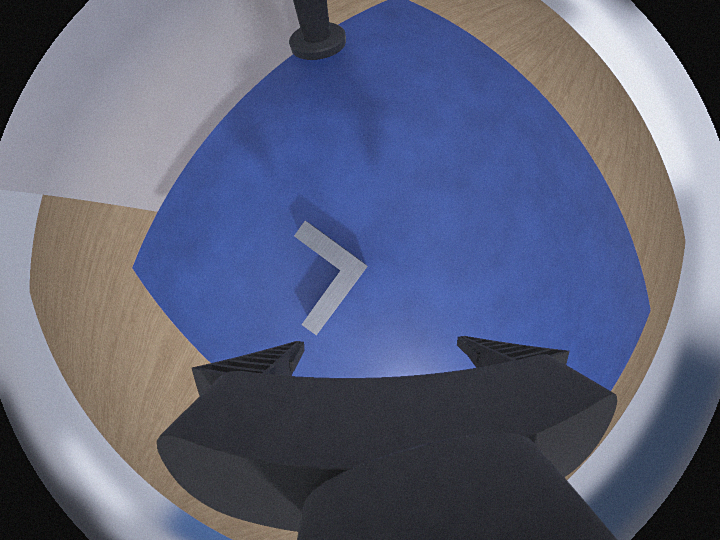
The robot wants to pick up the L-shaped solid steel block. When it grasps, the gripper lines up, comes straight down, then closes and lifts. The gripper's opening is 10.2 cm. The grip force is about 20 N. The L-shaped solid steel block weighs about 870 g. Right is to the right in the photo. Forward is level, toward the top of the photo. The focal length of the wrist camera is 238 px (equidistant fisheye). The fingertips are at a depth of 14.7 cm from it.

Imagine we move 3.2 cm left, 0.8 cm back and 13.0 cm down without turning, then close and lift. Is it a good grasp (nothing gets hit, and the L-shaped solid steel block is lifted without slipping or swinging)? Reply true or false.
false
